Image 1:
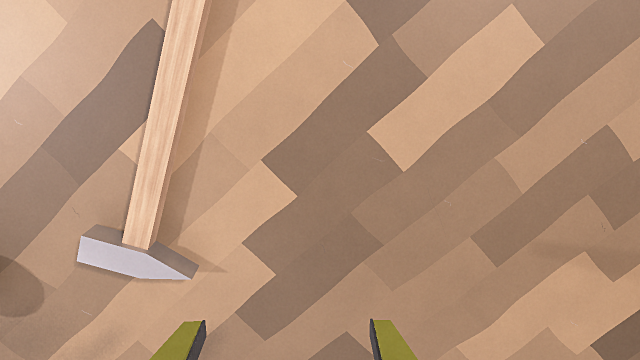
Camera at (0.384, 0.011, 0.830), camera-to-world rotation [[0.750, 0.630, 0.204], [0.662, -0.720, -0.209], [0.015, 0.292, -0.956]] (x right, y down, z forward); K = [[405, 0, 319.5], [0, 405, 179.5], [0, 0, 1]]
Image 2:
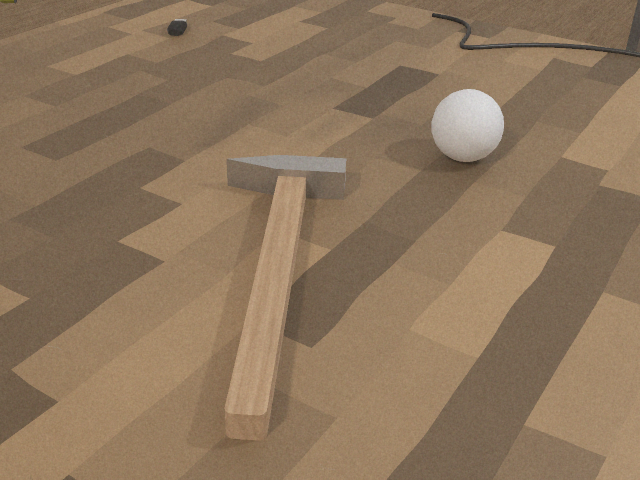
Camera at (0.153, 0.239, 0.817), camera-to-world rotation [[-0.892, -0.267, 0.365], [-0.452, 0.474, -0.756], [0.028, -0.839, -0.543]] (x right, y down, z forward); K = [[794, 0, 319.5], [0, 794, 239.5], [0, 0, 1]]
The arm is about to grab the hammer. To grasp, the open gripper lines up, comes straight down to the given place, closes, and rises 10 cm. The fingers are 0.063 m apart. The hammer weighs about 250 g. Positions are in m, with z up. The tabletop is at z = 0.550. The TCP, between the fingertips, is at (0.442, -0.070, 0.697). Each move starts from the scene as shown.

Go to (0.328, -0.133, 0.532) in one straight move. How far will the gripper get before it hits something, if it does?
About 0.188 m

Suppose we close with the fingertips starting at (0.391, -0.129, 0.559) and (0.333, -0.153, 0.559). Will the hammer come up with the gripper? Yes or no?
Yes
